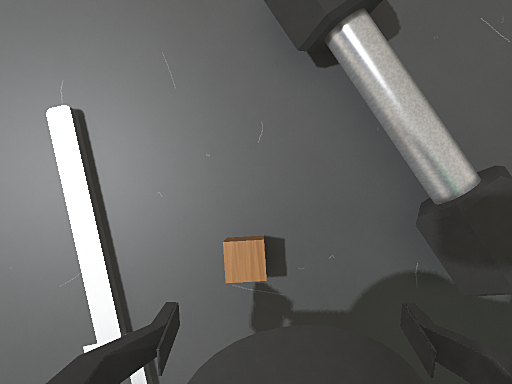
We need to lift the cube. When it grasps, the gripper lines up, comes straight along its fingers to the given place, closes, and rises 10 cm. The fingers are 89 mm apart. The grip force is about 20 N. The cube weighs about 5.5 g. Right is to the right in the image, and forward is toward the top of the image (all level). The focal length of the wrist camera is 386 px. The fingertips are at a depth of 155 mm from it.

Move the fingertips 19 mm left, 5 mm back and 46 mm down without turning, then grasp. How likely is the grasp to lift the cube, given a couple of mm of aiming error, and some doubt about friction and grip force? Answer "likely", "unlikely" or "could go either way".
unlikely

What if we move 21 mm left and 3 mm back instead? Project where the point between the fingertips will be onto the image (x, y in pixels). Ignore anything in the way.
(238, 322)

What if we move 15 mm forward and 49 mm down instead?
(283, 257)
